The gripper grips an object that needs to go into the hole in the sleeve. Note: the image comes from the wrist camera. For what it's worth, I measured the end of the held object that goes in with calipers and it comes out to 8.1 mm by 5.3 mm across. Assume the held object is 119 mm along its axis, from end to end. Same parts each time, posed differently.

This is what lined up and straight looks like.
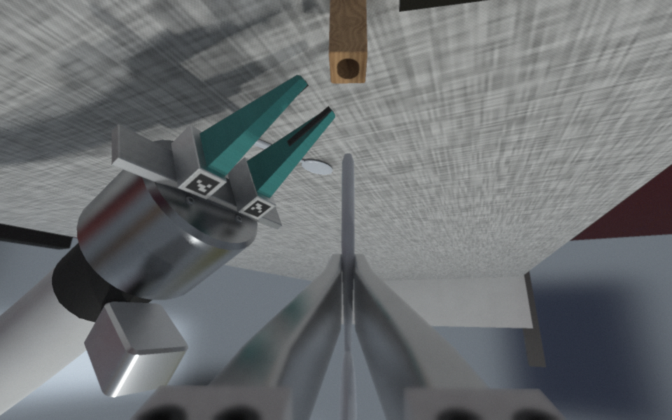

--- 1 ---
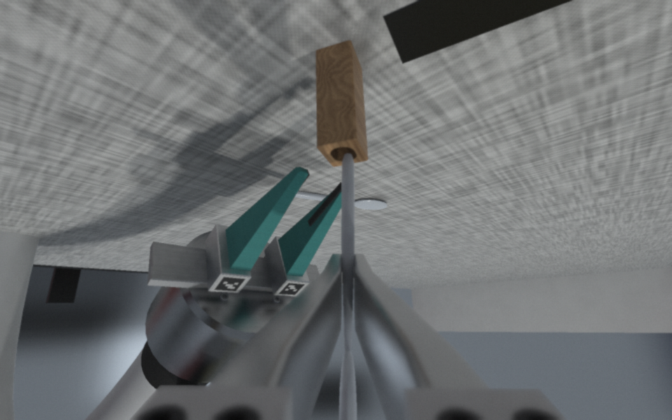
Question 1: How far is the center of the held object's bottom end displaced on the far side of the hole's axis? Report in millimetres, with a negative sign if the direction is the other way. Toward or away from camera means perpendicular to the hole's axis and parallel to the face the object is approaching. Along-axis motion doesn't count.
-0.5
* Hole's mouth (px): (343, 154)
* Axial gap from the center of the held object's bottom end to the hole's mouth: 1.1 mm

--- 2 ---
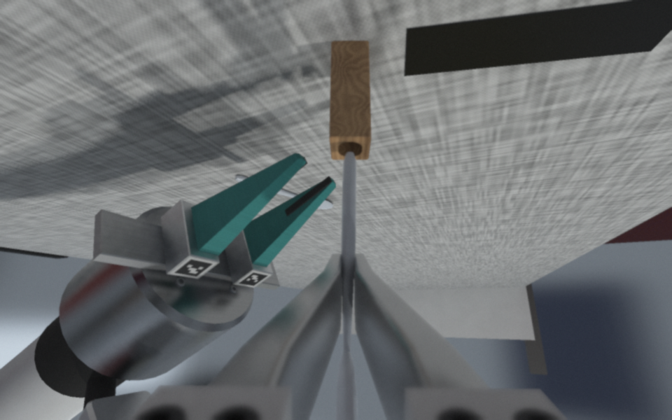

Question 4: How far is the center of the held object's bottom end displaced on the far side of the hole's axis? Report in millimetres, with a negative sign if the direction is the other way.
-3.8
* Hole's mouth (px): (350, 149)
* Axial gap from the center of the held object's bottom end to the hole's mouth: 4.4 mm

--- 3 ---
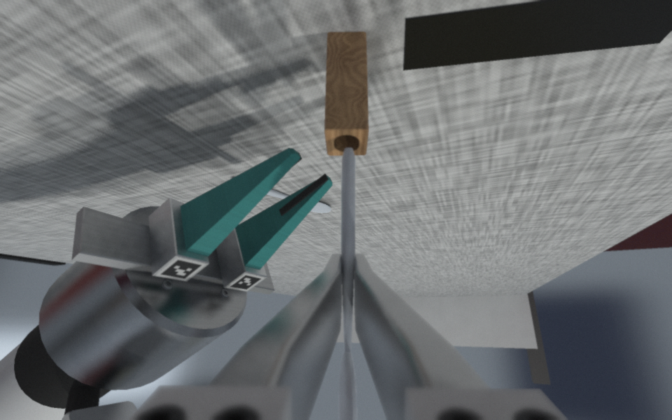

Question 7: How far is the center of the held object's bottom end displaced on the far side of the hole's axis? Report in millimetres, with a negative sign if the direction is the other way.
-3.6
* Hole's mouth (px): (346, 143)
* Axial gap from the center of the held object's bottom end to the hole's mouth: 4.9 mm

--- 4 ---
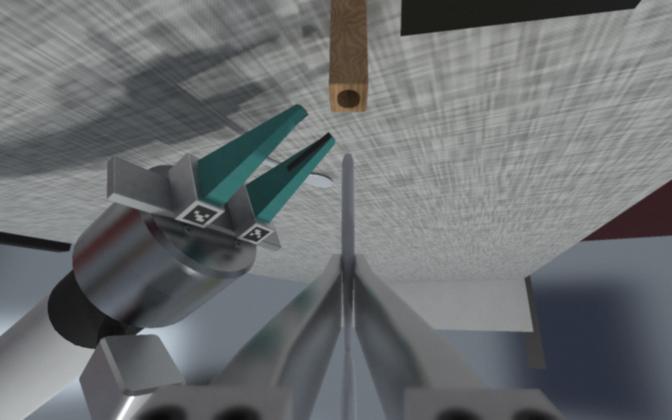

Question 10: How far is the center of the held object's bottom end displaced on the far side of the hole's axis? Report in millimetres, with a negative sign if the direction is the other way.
-1.8
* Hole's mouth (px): (348, 99)
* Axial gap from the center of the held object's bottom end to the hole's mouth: 30.7 mm
